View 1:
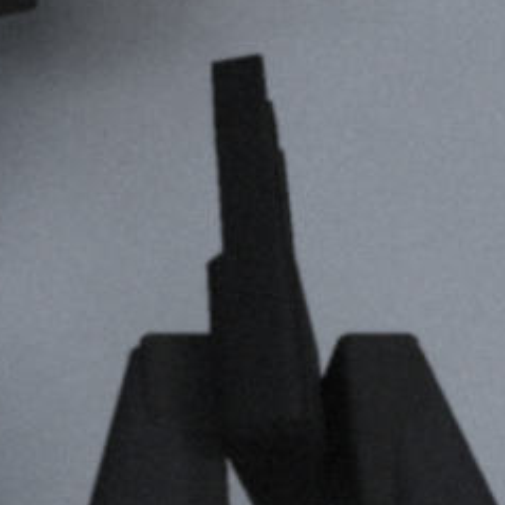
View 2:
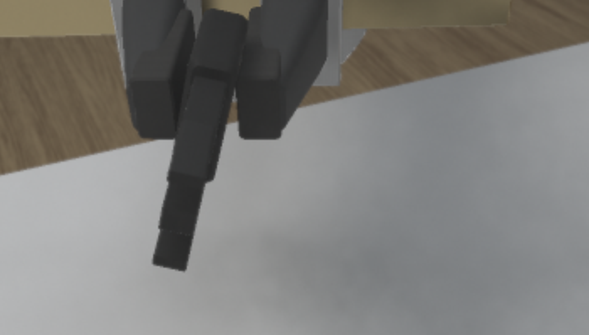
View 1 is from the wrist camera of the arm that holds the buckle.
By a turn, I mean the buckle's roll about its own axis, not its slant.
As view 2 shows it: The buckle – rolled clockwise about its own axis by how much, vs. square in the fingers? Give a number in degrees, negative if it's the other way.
+15.1
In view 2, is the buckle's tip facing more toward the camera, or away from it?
Toward
